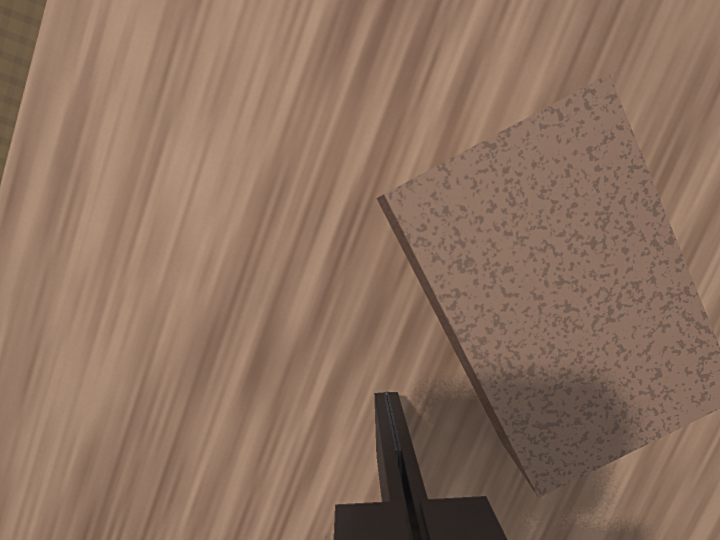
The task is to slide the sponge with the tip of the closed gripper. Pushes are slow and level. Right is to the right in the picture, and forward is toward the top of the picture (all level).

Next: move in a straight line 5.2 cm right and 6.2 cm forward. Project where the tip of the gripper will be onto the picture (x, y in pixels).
[552, 234]

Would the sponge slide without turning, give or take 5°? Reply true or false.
false

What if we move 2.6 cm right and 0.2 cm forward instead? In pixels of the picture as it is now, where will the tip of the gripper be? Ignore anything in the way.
[463, 415]

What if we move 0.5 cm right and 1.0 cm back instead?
[400, 450]

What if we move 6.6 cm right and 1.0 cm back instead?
[578, 447]
